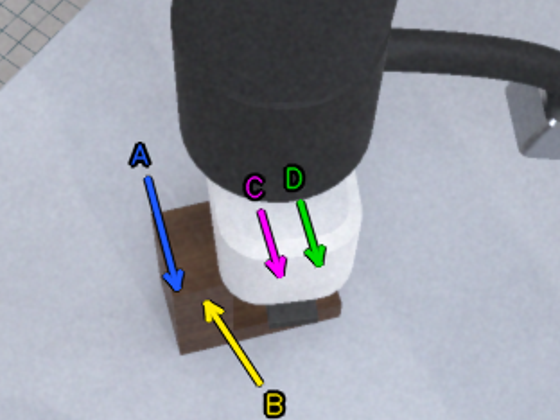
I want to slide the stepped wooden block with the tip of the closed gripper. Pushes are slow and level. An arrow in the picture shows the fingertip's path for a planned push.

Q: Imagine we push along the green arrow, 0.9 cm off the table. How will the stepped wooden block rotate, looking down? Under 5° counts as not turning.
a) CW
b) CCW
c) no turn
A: a

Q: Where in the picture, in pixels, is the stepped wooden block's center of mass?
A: [220, 282]

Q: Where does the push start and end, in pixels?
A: From [300, 202] to [318, 263]
